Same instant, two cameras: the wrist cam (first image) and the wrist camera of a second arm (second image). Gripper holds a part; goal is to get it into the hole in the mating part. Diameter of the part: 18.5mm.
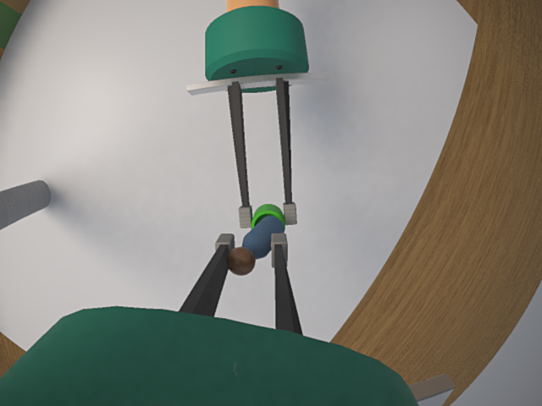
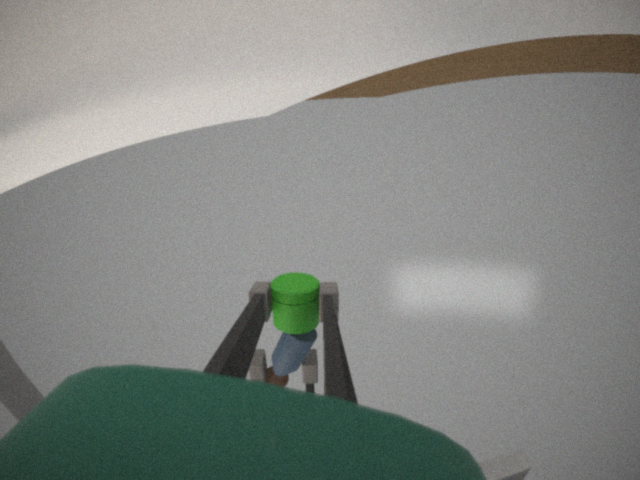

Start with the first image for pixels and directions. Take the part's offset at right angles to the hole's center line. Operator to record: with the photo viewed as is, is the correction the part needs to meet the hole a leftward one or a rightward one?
Leftward
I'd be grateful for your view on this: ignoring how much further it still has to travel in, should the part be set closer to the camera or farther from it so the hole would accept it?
farther
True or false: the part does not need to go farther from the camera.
False
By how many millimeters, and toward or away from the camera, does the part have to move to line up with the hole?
2 mm away from the camera.
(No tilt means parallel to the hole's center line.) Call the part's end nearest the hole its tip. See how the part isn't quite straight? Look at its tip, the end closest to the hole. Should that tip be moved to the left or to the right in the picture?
Left
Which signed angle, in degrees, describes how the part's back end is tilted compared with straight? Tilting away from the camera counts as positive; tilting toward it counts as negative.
+9°
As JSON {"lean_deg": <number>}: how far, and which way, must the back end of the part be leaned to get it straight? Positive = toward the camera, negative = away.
{"lean_deg": 9}
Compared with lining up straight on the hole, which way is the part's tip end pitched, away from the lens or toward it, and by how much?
Toward the lens, 9°
